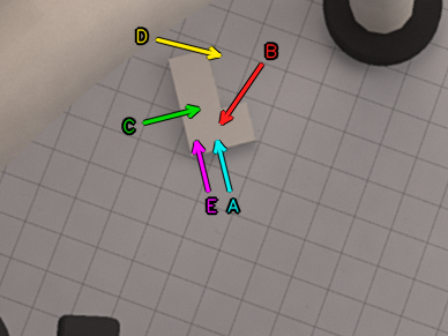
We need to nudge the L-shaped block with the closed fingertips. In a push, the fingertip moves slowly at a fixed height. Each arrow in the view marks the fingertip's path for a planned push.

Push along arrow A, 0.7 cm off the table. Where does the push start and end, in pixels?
From (229, 190) to (217, 142)

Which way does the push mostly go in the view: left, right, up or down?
up

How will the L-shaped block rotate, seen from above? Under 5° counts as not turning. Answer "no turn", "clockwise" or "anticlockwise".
no turn
